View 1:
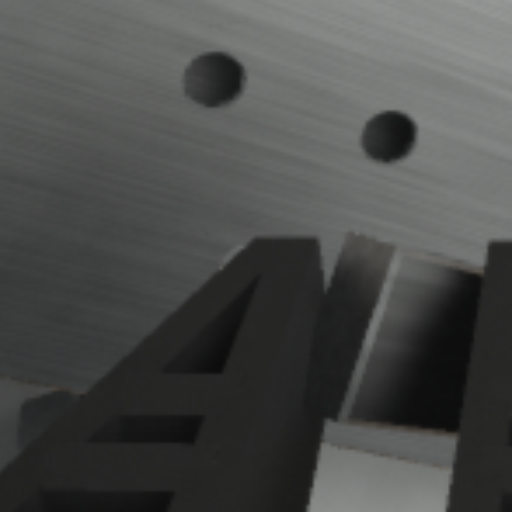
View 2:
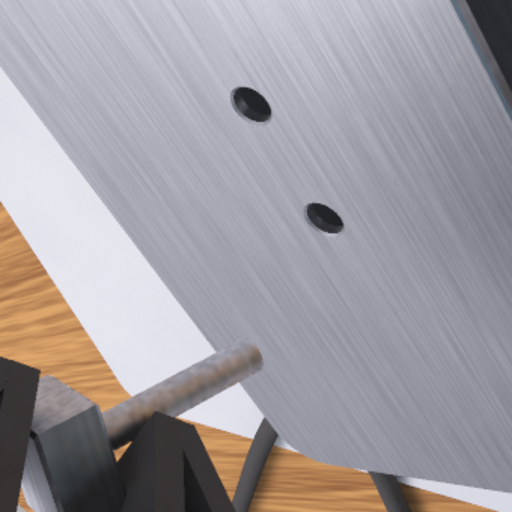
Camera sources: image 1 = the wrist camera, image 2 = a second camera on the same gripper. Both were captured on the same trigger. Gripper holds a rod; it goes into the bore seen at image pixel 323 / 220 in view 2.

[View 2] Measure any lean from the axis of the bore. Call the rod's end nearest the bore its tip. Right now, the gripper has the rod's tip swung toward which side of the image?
Right
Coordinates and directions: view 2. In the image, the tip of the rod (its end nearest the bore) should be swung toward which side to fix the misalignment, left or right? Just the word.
left
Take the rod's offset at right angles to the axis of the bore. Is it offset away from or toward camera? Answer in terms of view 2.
Toward
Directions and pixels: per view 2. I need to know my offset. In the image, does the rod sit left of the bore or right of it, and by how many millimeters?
Right of it, 2.4 mm
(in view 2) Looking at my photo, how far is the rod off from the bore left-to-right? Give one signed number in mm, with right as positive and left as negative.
+2.4 mm
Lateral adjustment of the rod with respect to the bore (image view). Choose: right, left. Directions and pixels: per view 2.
Left
